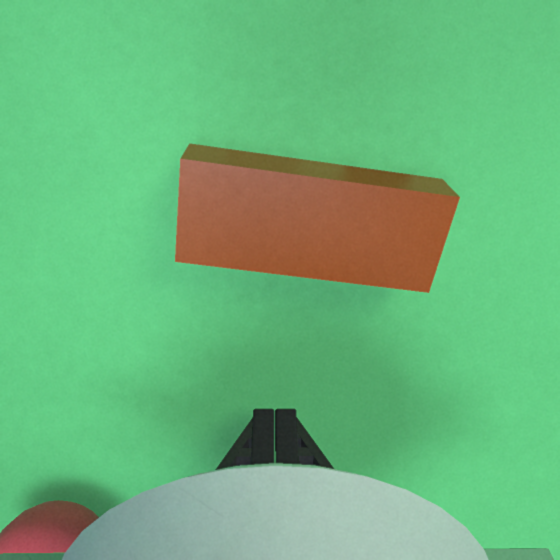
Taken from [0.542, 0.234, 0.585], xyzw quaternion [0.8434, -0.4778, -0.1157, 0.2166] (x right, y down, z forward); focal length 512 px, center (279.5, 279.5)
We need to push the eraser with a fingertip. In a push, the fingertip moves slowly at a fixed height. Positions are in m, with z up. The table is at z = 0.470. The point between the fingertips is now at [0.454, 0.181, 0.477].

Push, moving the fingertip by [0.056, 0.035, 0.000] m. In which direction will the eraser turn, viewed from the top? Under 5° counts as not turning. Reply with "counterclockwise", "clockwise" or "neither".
clockwise

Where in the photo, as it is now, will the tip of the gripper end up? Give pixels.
[271, 193]
